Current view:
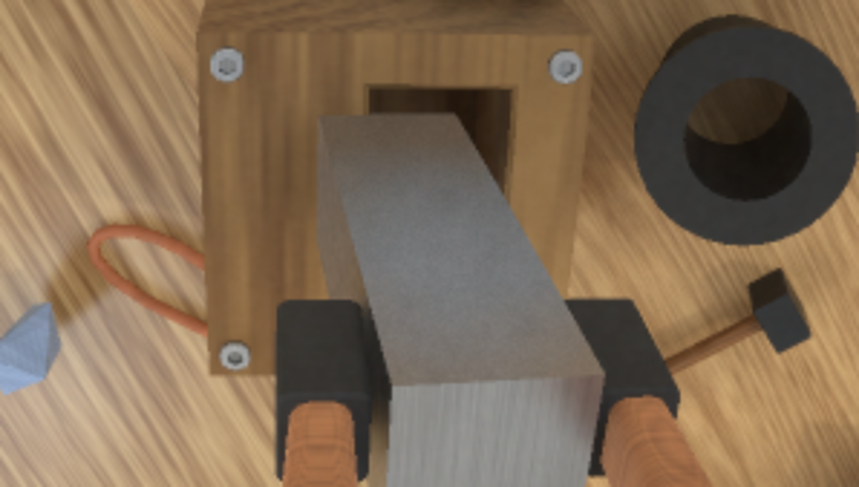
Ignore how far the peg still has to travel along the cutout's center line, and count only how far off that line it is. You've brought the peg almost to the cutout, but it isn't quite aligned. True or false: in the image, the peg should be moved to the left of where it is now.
False
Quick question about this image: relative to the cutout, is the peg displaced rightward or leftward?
It's displaced leftward.
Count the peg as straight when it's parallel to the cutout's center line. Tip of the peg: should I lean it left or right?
Right.
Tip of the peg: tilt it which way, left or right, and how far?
4° to the right
